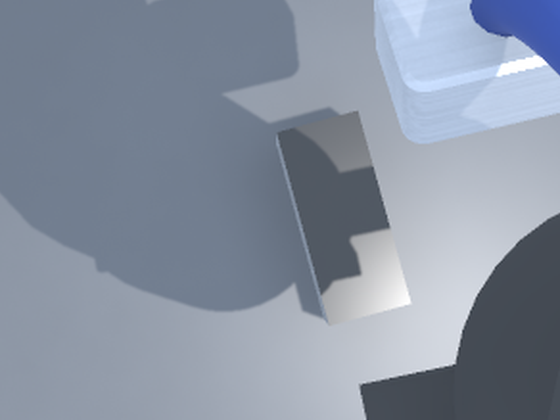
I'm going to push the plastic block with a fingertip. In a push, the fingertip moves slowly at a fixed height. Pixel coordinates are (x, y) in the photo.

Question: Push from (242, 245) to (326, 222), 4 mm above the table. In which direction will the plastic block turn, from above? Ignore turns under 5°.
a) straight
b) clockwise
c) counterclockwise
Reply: a
